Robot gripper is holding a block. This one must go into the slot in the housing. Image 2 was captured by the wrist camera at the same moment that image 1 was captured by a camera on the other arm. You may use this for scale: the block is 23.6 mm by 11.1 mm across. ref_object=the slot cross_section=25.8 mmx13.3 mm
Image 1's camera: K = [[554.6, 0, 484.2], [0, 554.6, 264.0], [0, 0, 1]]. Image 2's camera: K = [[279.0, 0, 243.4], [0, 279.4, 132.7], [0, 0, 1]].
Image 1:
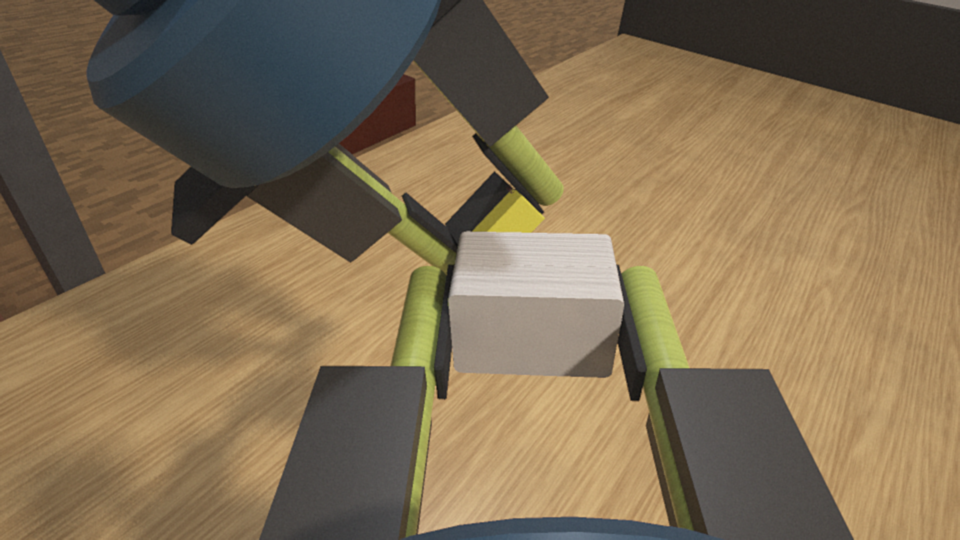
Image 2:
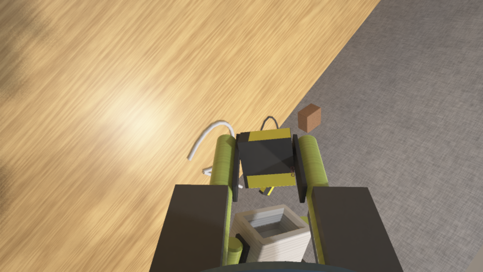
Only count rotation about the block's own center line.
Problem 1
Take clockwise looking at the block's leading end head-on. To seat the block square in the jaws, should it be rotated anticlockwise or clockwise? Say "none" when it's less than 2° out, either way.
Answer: Clockwise

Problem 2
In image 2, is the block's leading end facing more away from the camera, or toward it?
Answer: Away

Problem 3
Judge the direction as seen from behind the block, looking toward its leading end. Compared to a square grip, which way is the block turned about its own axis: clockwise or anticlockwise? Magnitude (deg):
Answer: 4.3° clockwise

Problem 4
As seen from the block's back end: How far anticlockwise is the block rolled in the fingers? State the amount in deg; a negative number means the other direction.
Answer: -4.3

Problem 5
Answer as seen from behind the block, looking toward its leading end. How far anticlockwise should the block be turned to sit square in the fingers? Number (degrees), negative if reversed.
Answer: 4.3
